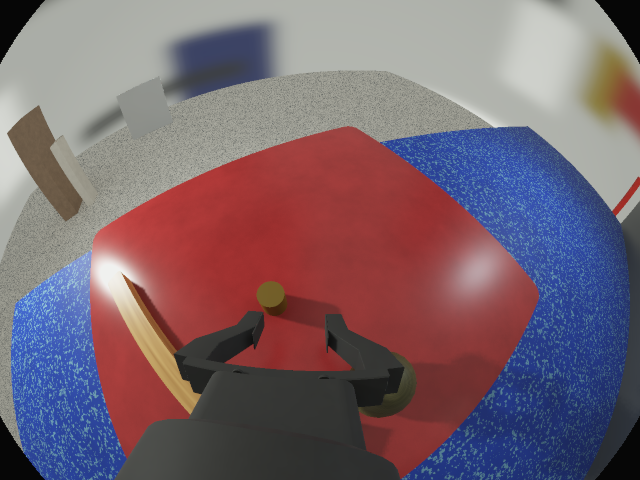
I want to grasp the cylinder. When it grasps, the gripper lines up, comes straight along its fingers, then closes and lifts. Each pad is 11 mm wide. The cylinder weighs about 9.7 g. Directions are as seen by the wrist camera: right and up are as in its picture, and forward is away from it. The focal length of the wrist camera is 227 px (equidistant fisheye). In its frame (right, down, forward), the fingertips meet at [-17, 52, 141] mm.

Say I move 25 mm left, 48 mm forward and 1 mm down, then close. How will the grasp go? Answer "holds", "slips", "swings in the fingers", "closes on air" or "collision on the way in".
holds

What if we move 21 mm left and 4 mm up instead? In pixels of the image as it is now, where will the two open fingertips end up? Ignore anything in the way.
[234, 310] and [292, 314]

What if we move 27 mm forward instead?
[272, 307] and [324, 309]

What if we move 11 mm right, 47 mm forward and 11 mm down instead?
[289, 313] and [335, 314]
